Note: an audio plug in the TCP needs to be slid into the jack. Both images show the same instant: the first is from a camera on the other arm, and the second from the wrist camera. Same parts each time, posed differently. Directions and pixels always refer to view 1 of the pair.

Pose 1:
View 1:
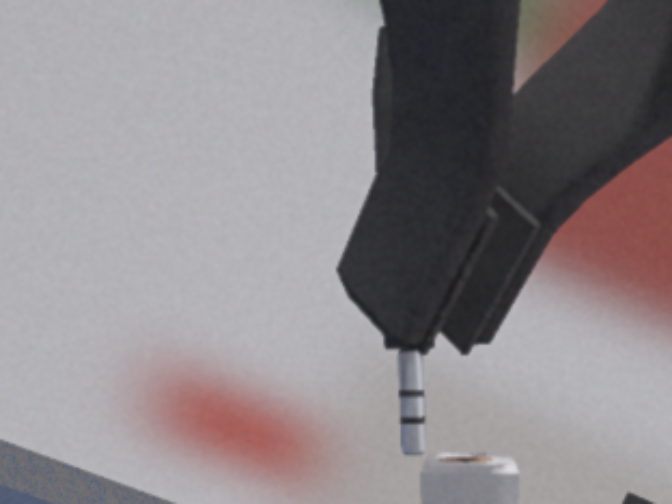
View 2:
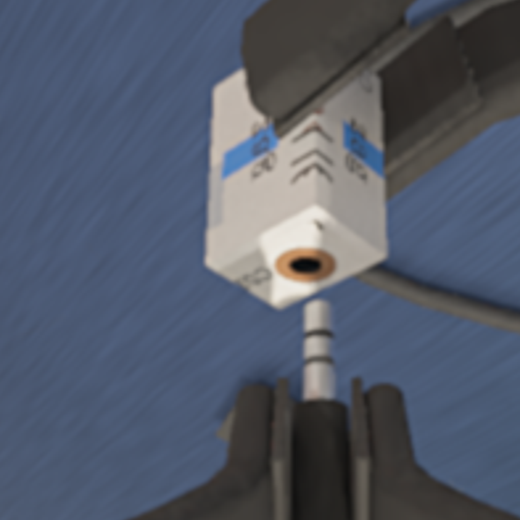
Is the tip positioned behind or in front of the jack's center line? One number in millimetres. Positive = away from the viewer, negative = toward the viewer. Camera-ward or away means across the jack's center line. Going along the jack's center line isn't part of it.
4.4
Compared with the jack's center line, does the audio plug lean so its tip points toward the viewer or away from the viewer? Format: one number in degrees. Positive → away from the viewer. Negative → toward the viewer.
-1
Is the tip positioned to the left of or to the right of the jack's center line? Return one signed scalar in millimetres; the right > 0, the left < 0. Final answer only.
-7.0

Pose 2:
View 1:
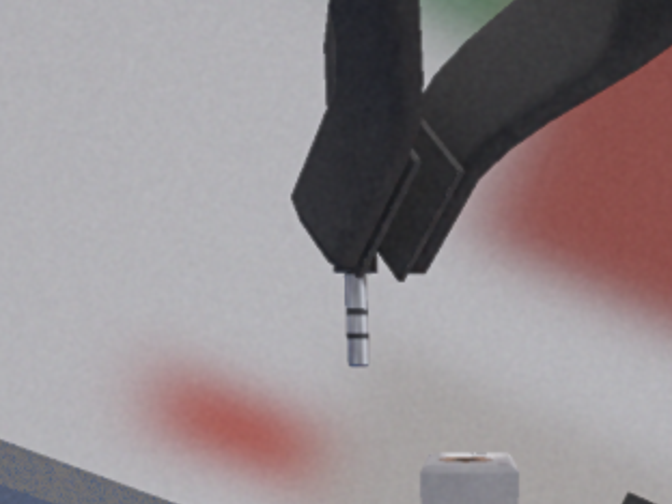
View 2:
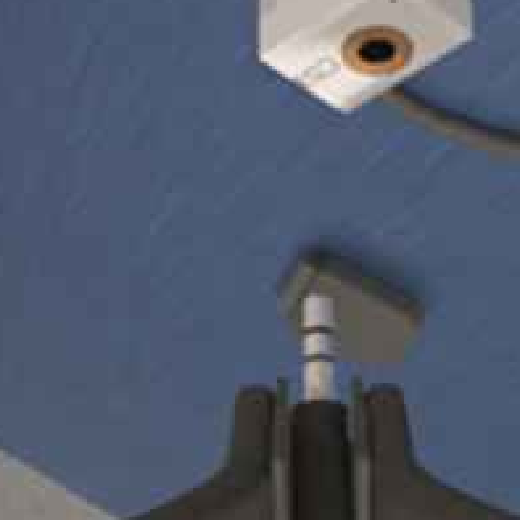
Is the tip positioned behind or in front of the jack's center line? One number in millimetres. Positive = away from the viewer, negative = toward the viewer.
25.9
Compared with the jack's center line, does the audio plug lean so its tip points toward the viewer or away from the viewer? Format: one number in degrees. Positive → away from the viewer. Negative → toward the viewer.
0
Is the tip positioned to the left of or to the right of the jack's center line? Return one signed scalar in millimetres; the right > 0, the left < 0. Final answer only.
-15.1
